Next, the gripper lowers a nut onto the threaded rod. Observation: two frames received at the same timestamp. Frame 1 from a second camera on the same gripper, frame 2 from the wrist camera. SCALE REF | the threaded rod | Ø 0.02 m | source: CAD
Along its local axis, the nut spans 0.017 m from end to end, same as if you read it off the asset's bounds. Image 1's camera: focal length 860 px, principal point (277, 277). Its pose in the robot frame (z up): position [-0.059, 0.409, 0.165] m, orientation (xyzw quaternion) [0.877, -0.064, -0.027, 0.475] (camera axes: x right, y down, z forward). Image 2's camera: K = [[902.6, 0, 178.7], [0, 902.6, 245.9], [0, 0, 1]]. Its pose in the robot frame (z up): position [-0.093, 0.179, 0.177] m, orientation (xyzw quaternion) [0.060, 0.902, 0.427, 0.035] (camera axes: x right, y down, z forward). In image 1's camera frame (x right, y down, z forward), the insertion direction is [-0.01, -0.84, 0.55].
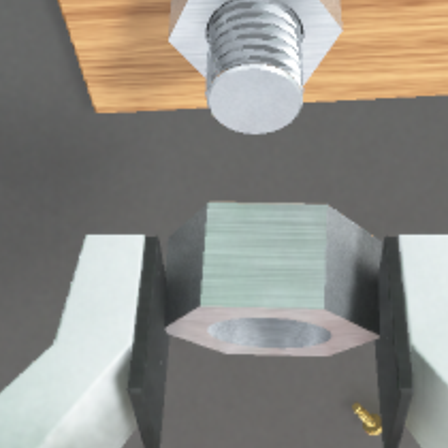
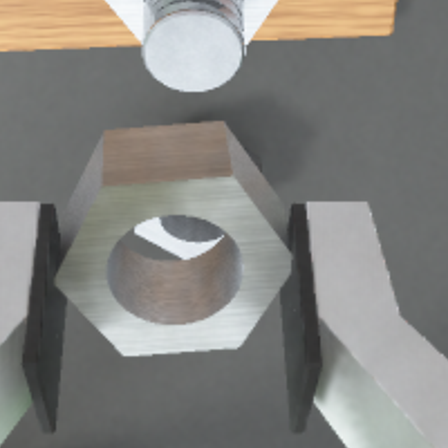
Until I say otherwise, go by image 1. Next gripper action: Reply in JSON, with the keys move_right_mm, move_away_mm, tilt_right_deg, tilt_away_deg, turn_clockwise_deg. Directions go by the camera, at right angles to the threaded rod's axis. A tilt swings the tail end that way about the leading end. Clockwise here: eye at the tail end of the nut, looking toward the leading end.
{"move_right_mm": -3.5, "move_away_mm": 3.7, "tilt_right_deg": 3, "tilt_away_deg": -15, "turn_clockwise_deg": 0}
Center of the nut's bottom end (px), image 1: (274, 238)
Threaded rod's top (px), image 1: (254, 102)
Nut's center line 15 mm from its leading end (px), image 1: (270, 322)
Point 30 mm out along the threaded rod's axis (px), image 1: (254, 223)
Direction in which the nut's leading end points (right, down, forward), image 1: [0.04, -0.95, 0.30]
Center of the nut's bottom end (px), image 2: (171, 210)
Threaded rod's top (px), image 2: (193, 54)
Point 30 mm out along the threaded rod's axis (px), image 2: (192, 170)
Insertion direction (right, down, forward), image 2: [0.01, -0.77, 0.63]
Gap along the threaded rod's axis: 36 mm
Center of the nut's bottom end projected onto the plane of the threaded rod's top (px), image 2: (174, 69)
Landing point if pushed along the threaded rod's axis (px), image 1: (272, 89)
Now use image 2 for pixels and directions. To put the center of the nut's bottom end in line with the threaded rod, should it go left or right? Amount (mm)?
Right, 3 mm
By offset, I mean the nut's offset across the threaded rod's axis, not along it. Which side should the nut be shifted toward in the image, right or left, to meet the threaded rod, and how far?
Right, 3 mm
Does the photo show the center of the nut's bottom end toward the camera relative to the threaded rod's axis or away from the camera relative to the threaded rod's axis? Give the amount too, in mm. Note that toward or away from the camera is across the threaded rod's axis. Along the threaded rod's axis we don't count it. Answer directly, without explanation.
Away, 4 mm
